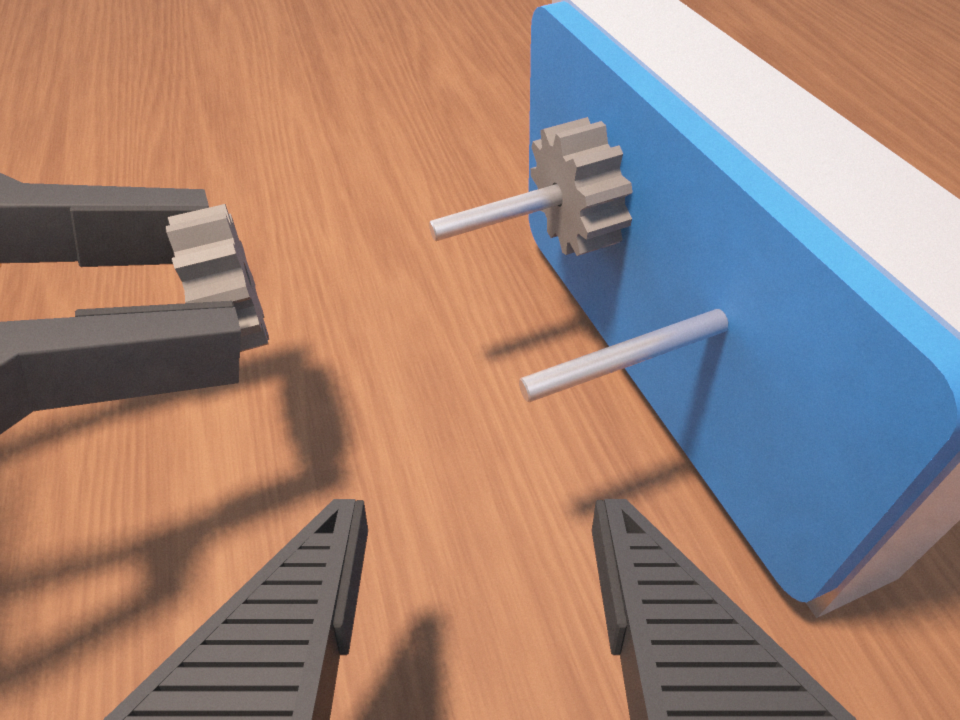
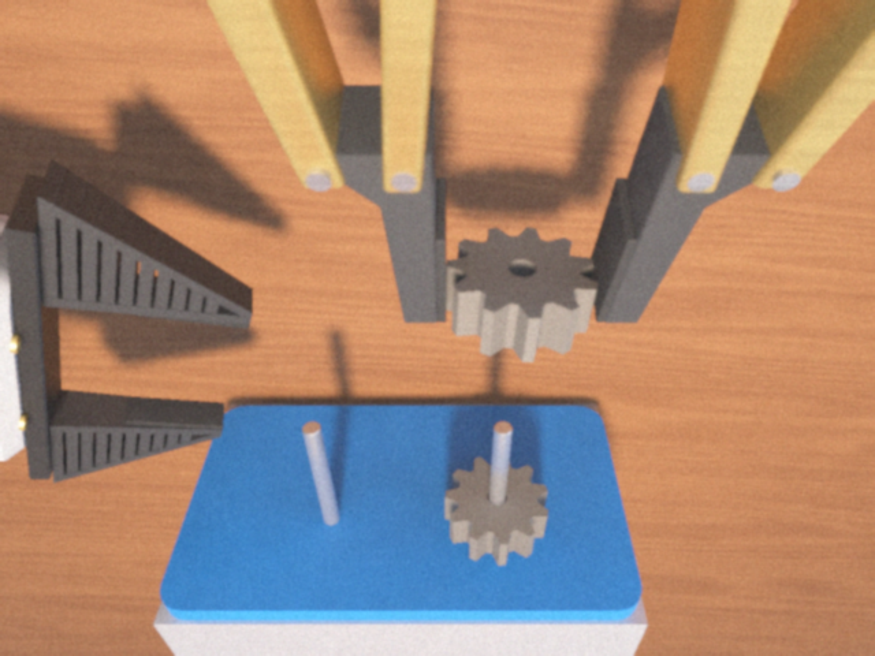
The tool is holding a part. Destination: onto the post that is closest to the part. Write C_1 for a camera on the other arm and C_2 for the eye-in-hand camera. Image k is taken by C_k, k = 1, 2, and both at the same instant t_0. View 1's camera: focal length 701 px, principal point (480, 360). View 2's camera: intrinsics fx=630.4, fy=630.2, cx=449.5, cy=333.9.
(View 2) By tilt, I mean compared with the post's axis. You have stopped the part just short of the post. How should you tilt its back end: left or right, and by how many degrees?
Left, 2.0°
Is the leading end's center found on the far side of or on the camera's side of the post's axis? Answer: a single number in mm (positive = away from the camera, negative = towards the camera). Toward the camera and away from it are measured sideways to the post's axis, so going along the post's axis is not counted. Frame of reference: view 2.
-3.0
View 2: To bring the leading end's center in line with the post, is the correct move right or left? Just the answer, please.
left
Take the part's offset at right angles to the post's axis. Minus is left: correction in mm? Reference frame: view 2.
-0.8 mm
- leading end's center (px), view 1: (248, 275)
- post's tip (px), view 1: (432, 231)
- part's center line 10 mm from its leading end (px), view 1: (210, 285)
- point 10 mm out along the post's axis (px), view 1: (399, 241)
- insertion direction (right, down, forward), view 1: [0.92, -0.32, 0.21]
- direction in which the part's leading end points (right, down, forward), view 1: [0.94, -0.28, 0.21]
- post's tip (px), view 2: (503, 427)
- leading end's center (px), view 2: (516, 311)
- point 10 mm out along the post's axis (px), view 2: (505, 407)
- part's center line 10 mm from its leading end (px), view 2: (520, 281)
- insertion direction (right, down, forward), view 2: [0.00, 0.75, 0.67]
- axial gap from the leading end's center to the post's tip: 52.2 mm
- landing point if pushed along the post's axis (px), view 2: (505, 435)
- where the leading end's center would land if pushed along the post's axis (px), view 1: (430, 222)
